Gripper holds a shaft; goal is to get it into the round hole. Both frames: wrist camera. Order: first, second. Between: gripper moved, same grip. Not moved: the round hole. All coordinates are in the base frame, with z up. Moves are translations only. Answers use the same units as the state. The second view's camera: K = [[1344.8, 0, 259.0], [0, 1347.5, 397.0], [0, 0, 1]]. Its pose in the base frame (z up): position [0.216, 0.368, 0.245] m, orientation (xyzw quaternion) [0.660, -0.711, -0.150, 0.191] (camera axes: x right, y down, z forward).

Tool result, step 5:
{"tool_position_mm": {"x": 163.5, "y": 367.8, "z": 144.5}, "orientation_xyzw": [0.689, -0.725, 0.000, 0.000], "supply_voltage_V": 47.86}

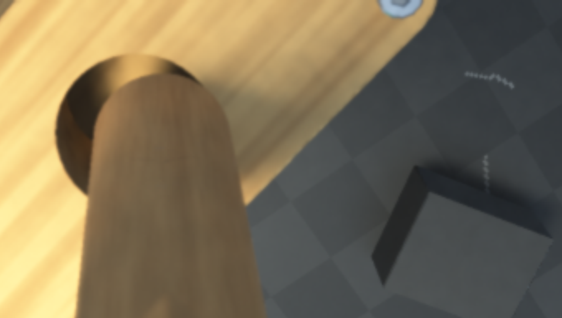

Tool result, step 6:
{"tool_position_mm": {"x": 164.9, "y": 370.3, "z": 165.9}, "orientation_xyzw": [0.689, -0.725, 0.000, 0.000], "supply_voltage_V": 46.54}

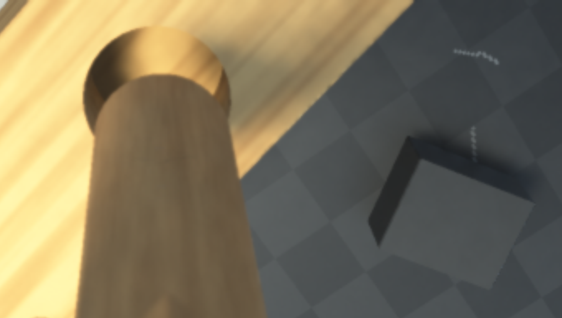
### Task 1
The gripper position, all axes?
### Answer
{"x": 164.9, "y": 370.3, "z": 165.9}

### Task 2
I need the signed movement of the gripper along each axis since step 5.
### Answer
{"x": 1.4, "y": 2.5, "z": 21.4}

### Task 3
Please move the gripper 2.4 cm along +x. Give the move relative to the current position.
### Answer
{"x": 24.0, "y": 0.0, "z": 0.0}
